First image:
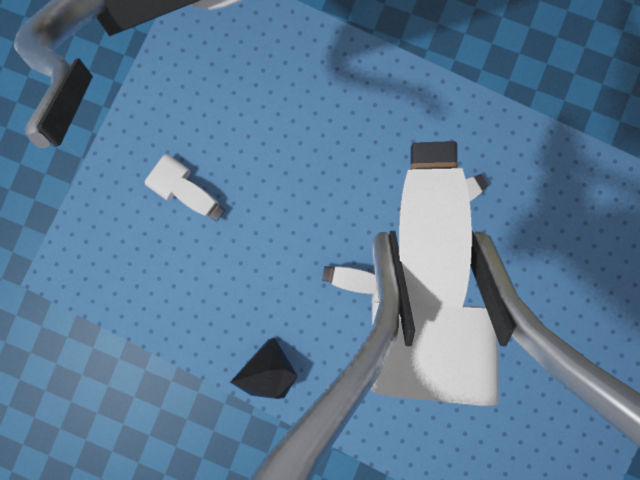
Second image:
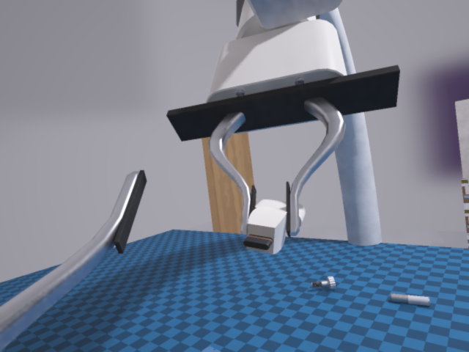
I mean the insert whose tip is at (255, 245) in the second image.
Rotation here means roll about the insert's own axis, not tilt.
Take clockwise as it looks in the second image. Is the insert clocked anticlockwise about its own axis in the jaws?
no
